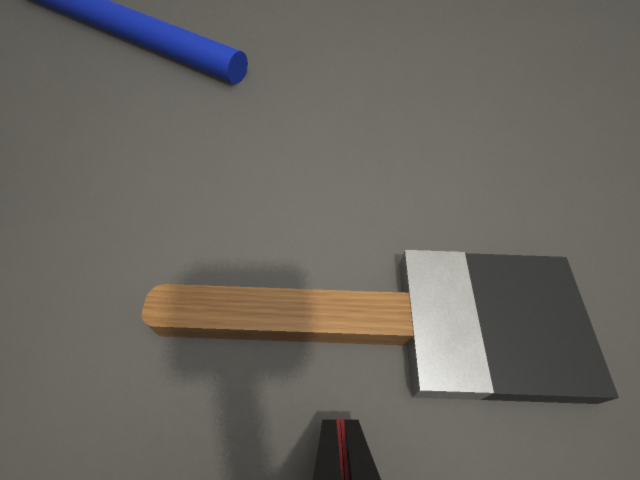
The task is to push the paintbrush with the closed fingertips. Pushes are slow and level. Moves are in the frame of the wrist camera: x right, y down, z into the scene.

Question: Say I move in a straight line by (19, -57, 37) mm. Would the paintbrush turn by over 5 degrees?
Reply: Yes.

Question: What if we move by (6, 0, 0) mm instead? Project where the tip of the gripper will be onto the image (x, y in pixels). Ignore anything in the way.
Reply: (356, 429)
